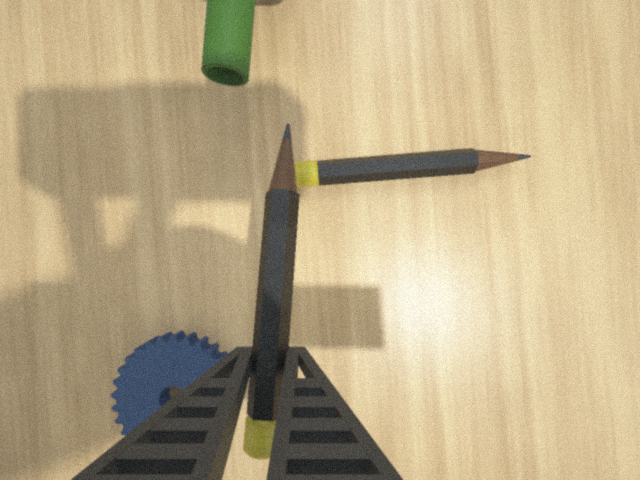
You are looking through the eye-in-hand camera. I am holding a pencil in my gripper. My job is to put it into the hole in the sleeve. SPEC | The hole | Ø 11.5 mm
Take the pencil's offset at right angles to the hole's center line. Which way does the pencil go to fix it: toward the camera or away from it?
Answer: Away from the camera, 7.5 mm.

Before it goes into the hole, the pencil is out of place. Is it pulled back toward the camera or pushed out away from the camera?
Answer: Pulled back

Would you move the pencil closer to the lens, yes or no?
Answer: No

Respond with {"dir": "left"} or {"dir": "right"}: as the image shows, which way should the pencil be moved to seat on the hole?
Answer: {"dir": "left"}

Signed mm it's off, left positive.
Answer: -20.0 mm

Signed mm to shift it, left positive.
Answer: 20.0 mm

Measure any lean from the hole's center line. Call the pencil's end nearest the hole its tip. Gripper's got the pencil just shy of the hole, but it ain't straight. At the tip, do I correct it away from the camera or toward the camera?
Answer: Toward
